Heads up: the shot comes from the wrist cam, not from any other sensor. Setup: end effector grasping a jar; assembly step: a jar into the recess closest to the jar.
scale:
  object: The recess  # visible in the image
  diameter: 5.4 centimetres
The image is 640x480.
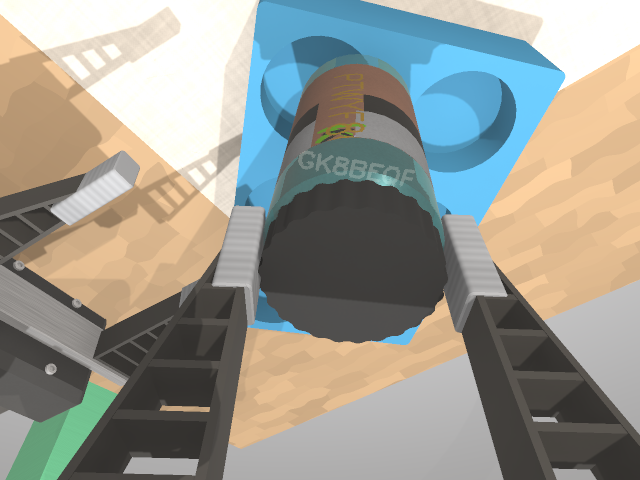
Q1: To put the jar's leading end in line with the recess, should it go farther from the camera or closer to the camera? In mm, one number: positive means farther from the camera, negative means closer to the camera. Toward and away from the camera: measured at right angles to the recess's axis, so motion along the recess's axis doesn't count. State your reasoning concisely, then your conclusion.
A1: Leading end at (354, 110), recess at (318, 97)
Gap along the axis ≈ 3.8 mm
Pushed straight in, it lands at (354, 107)
Its miss has a component of 15.8 px farther from the camera
Scale that way ≈ 2.03 px/mm
Offset = 15.8 / 2.03 = 7.8 mm
Final answer: -7.8

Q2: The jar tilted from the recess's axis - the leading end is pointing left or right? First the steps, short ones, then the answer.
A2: Leading end at (354, 110)
50 mm back along its center line: (353, 162)
If it were straight, that would be at (366, 167)
The difference has a component of 11.9 px left
At about 2.64 px/mm, that's 11.9 / 2.64 = 4.5 mm
Its tail end leans asin(4.5 / 50) = 5° that way, so its leading end points right
Final answer: Right

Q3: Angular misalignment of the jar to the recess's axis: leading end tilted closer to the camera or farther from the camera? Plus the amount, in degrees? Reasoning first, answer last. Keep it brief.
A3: Leading end at (354, 110)
50 mm back along its center line: (353, 162)
If it were straight, that would be at (366, 167)
The difference has a component of 6.2 px closer to the camera
At about 2.25 px/mm, that's 6.2 / 2.25 = 2.8 mm
Its tail end leans asin(2.8 / 50) = 3° that way, so its leading end points farther from the camera
Final answer: Farther, 3°

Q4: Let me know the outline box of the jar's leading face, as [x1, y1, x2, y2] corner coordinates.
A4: [304, 57, 406, 156]

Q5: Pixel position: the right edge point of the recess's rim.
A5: (375, 87)

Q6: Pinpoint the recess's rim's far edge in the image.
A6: (326, 147)

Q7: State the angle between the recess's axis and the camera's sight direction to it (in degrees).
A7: 23°

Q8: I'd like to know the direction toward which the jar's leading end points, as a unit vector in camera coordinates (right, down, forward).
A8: [0.07, -0.62, 0.78]
